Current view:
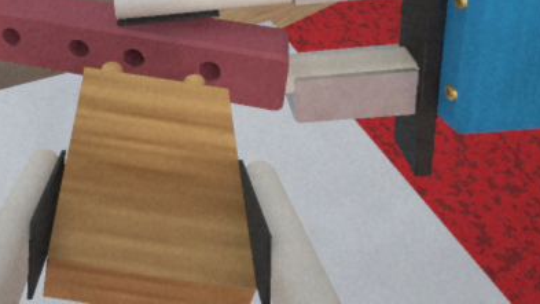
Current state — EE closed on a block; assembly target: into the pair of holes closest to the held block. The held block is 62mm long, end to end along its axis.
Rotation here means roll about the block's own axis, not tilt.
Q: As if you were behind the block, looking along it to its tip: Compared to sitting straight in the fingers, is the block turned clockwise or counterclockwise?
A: clockwise
